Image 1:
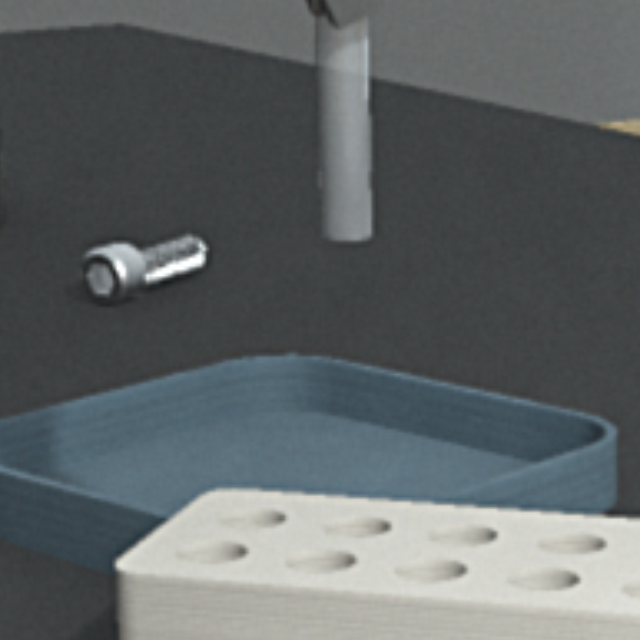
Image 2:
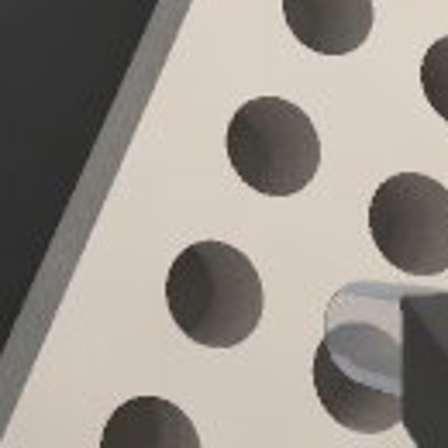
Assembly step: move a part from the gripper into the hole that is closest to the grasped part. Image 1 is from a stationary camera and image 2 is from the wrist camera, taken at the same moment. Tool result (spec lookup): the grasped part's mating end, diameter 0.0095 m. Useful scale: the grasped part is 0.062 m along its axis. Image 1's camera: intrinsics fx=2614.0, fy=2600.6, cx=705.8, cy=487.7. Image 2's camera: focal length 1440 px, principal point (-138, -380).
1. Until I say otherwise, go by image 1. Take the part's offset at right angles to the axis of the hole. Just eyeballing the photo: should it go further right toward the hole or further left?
It should go further right.

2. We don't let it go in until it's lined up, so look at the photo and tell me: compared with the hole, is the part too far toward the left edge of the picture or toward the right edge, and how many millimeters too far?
Toward the left edge, 0.9 mm
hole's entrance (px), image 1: (357, 526)
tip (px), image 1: (346, 236)
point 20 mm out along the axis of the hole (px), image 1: (354, 428)
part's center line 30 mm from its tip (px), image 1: (342, 78)
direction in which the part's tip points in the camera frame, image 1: [-0.02, 0.95, 0.30]
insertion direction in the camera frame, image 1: [-0.02, 0.96, 0.29]
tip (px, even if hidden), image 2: (368, 331)
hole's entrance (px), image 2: (214, 293)
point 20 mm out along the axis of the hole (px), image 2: (255, 301)
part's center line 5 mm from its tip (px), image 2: (387, 335)
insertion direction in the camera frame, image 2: [-0.03, 0.38, 0.92]
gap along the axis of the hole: 0.0580 m
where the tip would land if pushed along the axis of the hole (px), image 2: (218, 301)
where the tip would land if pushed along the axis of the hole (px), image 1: (352, 527)
